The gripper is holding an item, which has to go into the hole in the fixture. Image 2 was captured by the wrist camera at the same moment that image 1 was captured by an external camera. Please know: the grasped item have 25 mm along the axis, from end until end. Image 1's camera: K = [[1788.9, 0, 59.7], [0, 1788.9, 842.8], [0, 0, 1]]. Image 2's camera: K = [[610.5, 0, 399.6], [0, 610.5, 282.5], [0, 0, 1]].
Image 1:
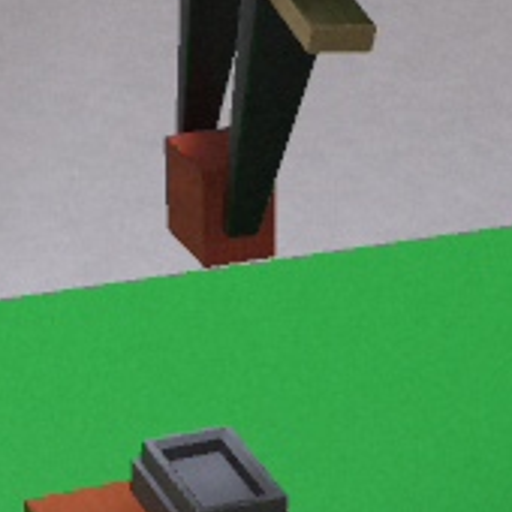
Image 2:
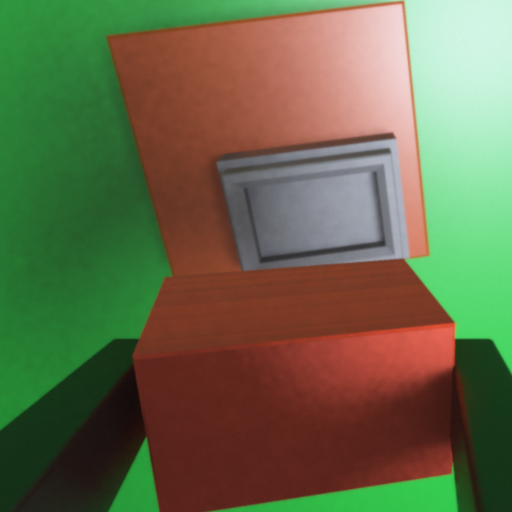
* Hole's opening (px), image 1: [213, 466]
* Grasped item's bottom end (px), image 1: [219, 243]
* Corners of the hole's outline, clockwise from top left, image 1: [160, 443], [221, 432], [268, 490], [205, 502]
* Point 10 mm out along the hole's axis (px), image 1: [216, 436]
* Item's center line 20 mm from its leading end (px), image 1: [218, 165]
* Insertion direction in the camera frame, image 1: [-0.02, 0.72, 0.70]
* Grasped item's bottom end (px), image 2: [293, 330]
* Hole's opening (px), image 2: [316, 220]
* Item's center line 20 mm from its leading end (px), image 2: [305, 400]
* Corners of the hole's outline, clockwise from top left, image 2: [242, 190], [376, 172], [386, 248], [258, 266]
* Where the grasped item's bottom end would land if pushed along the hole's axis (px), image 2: [313, 203]
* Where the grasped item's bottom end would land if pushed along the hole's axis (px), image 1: [200, 469]

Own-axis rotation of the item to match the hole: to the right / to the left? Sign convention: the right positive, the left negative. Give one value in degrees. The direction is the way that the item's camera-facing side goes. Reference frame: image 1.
6

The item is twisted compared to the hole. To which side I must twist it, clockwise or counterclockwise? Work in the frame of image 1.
Counterclockwise

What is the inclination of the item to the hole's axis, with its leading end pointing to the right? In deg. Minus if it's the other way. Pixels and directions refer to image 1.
6

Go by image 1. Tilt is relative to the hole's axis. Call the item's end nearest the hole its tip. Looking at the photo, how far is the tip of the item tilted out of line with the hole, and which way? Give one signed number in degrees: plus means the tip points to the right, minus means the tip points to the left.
6°

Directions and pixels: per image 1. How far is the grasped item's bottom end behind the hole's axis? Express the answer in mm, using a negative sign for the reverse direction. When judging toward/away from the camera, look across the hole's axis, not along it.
-1.9

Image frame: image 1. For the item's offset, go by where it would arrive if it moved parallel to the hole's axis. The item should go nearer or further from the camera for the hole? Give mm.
Further, 1.9 mm.

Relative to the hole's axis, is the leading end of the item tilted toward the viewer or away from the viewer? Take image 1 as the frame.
Toward

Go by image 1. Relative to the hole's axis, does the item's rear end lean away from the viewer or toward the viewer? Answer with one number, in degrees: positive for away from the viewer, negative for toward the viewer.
6

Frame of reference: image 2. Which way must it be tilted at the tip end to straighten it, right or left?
right

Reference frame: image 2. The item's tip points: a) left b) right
a

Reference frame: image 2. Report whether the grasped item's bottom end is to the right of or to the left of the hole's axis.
Left
